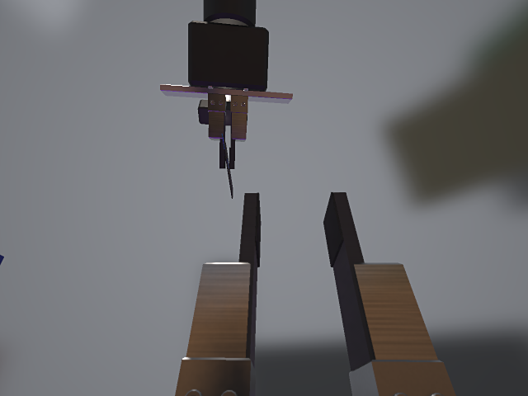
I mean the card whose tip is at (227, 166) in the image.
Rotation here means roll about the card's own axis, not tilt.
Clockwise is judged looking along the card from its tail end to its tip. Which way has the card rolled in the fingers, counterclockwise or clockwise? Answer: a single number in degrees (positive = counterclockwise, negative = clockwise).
-10
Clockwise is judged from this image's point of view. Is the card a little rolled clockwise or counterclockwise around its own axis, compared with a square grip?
counterclockwise
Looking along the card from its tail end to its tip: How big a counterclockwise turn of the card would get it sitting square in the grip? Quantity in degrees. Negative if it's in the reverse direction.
+10
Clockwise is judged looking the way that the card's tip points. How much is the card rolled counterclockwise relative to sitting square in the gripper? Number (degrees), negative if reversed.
-10
